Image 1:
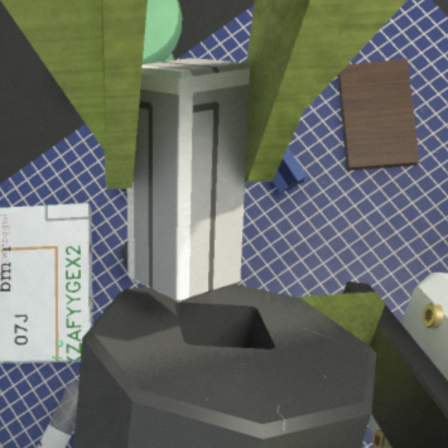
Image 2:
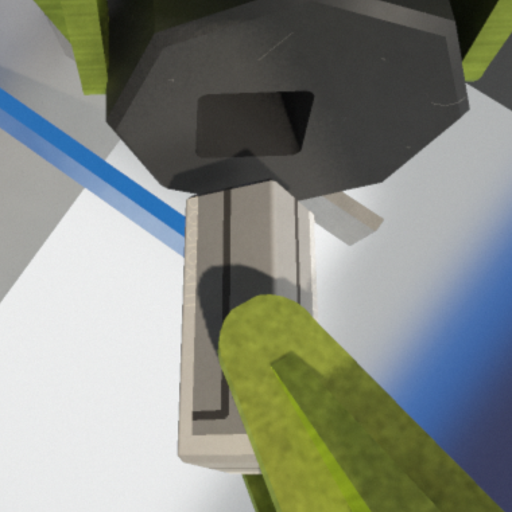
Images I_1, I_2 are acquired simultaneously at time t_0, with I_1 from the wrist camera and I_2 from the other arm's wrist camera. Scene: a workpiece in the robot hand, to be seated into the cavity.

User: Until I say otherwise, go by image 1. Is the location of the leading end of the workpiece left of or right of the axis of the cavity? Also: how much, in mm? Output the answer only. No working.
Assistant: left, 8 mm

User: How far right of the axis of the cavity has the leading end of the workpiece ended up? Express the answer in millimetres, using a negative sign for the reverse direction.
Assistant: -8

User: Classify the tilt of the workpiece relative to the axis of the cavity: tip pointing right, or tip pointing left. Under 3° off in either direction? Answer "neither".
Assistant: right

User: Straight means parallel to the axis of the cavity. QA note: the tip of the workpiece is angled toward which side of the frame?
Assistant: Right

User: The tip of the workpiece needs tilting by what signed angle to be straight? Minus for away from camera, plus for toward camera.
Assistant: -3°

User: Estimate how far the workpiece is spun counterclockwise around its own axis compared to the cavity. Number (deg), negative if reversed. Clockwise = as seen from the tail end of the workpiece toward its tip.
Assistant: 32

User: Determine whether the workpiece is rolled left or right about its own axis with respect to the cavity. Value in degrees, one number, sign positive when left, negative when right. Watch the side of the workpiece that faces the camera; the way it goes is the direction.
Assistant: -32

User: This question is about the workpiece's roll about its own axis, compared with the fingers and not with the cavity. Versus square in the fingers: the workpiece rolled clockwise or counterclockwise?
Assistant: counterclockwise

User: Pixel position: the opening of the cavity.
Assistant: [222, 324]

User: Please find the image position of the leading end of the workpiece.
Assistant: [183, 282]

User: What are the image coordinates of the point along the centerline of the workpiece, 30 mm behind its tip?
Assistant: [185, 108]

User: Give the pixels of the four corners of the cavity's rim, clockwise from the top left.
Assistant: [173, 301], [256, 306], [277, 349], [184, 344]

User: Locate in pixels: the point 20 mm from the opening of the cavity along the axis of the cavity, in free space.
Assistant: [240, 220]

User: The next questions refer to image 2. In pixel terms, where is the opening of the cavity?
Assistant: [251, 126]

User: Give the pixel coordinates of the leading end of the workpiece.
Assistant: [250, 203]

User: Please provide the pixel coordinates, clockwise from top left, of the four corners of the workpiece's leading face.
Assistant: [191, 195], [271, 178], [308, 210], [232, 225]

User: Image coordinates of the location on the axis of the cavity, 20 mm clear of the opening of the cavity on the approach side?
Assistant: [264, 253]

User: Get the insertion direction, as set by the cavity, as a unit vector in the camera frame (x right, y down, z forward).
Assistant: [0.00, -0.86, 0.51]

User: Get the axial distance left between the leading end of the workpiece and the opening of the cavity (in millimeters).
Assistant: 8 mm

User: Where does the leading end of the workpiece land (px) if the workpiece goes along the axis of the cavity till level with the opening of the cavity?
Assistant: [246, 157]

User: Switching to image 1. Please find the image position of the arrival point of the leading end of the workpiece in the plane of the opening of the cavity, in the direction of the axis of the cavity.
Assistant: [177, 321]

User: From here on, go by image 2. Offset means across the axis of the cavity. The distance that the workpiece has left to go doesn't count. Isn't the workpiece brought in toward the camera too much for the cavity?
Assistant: No

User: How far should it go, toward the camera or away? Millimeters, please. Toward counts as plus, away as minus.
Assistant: +8 mm
